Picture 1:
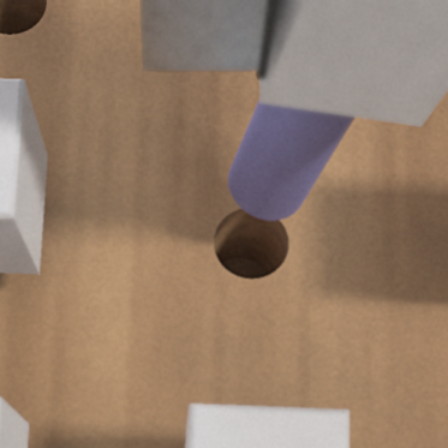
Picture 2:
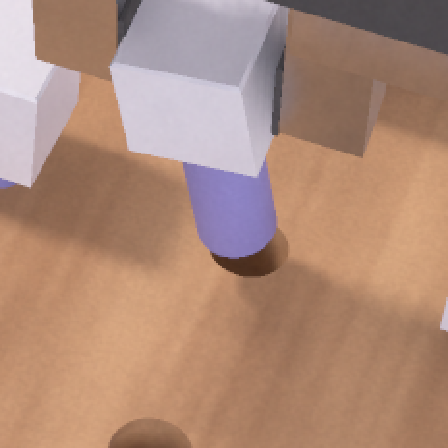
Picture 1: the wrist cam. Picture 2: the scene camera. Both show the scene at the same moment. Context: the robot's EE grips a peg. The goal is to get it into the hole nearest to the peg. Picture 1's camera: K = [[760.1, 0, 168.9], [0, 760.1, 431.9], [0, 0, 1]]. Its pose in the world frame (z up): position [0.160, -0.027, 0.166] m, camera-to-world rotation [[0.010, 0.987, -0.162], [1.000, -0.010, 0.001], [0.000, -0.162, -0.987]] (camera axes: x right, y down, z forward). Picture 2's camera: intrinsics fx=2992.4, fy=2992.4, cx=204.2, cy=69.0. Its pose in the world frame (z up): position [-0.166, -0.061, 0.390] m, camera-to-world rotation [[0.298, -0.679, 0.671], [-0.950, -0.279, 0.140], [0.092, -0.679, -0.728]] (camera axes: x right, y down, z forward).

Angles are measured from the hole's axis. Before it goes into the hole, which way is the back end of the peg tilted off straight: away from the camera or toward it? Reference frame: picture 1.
The back end is tilted 10° away from the camera.
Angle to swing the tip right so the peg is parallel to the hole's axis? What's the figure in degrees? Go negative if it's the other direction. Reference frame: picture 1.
8
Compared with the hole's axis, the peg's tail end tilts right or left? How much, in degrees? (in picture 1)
8° right
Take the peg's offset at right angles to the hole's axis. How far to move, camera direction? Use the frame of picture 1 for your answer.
5 mm toward the camera.
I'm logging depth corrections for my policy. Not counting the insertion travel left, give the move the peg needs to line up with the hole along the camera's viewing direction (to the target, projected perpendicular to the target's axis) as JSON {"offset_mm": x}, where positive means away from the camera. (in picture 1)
{"offset_mm": -5}
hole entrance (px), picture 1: [251, 243]
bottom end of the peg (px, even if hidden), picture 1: [263, 191]
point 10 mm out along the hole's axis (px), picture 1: [258, 214]
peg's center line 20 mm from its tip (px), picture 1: [312, 95]
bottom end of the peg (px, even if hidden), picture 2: [238, 231]
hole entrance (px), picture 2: [248, 246]
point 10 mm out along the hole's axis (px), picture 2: [255, 201]
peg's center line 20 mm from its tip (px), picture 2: [221, 146]
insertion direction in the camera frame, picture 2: [-0.09, 0.68, 0.73]
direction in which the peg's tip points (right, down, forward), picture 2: [0.12, 0.63, 0.77]
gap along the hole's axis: 8 mm
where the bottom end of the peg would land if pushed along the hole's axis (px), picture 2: [232, 266]
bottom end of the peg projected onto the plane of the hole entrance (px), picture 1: [257, 215]
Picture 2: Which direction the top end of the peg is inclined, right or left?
It is inclined to the left.
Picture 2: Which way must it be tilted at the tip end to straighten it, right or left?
left
